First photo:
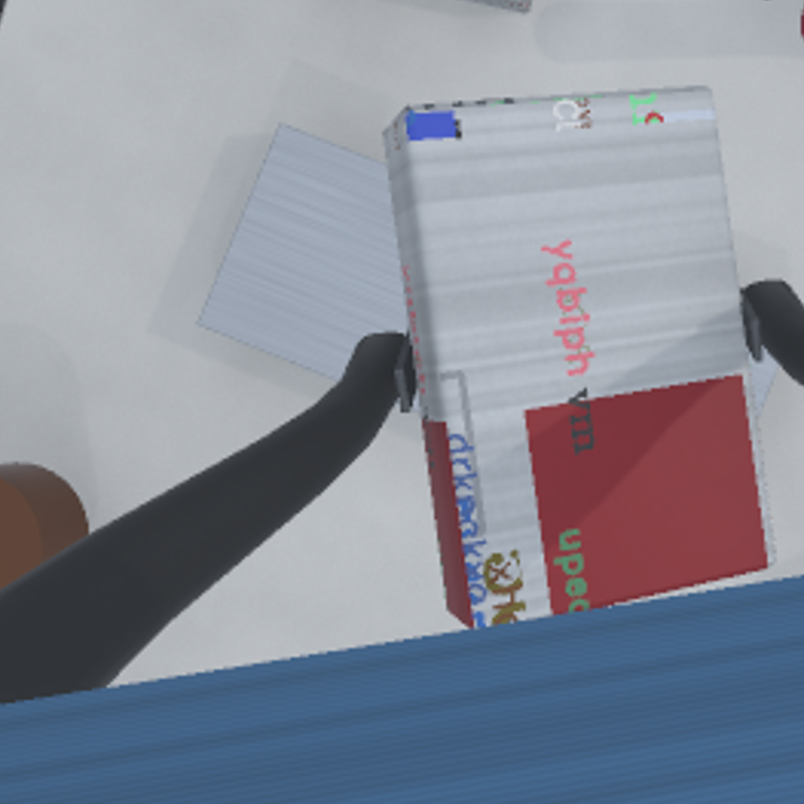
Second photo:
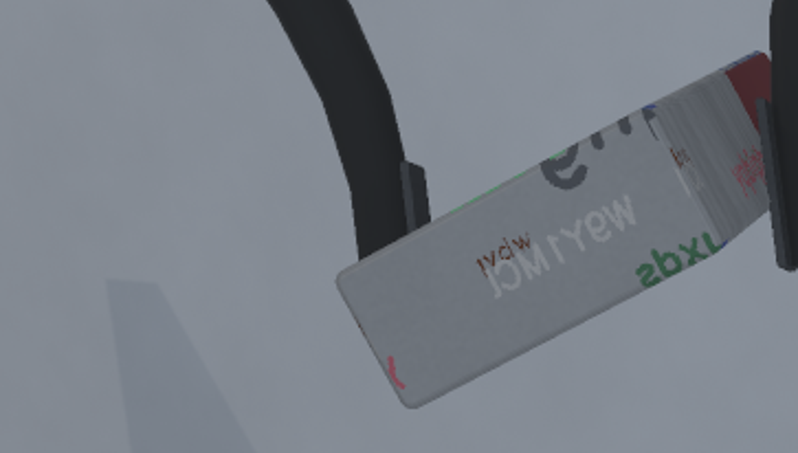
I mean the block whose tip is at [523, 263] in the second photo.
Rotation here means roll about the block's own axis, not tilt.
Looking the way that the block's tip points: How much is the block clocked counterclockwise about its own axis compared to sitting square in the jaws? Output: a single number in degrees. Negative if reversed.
-18
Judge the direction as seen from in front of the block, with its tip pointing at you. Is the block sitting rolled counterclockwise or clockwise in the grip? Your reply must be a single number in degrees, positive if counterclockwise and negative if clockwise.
18
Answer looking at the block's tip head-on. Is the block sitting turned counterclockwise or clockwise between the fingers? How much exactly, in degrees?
18 degrees counterclockwise
